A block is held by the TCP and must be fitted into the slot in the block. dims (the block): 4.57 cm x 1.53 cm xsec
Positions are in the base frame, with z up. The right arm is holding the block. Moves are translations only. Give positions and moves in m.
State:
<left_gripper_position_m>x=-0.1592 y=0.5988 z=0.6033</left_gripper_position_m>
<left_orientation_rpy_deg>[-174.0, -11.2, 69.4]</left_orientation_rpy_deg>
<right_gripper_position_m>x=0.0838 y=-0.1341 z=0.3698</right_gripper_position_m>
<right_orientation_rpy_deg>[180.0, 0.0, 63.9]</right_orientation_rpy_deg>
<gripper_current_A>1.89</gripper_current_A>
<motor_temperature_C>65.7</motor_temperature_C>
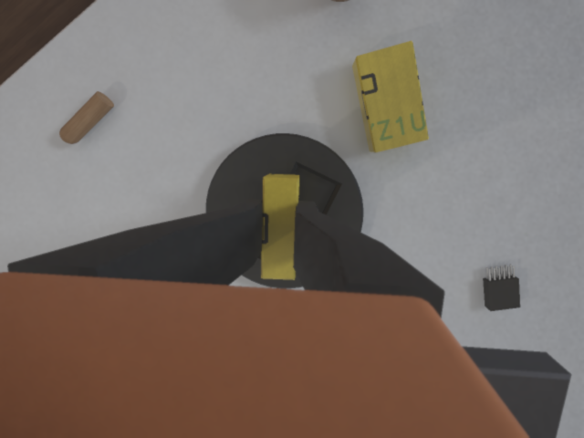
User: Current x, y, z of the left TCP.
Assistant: x=-0.1592 y=0.5988 z=0.6033

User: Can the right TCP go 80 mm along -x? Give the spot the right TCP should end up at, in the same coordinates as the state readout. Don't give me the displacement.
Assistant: x=0.0038 y=-0.1341 z=0.3698

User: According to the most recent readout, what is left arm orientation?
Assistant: [-174.0, -11.2, 69.4]
